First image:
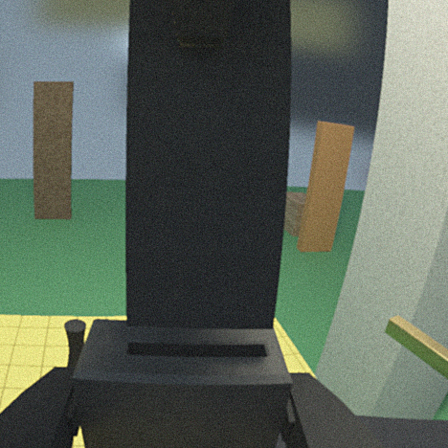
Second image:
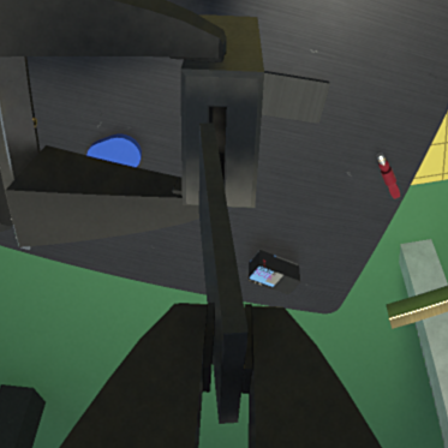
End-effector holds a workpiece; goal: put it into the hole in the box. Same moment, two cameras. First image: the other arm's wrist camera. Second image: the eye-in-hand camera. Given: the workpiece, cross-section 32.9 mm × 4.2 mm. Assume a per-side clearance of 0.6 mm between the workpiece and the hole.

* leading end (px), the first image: [200, 324]
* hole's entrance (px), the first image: [197, 348]
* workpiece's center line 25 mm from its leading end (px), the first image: [205, 216]
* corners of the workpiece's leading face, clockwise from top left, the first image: [128, 318], [269, 321], [273, 329], [126, 326]
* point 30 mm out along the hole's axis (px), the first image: [203, 233]
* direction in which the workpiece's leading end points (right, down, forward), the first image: [-0.02, 0.98, 0.21]
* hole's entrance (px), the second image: [216, 155]
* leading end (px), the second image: [205, 170]
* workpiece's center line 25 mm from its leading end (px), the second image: [211, 221]
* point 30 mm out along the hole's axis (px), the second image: [211, 211]
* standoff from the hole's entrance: 9 mm
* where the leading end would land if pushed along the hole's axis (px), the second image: [207, 155]
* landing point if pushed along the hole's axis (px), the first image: [198, 356]
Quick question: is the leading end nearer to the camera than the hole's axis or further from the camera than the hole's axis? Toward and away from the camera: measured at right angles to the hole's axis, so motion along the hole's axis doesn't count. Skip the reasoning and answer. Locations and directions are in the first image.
nearer
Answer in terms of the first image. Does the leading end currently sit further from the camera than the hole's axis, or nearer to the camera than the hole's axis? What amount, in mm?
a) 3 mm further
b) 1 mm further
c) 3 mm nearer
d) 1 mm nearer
c
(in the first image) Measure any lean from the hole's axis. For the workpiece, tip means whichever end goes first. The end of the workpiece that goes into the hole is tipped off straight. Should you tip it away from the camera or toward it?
away
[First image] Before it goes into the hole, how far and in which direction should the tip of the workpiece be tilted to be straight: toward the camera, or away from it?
7.2° away from the camera
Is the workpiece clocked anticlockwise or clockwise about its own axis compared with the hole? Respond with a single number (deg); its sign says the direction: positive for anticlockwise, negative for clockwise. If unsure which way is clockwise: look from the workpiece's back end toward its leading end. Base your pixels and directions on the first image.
0.0
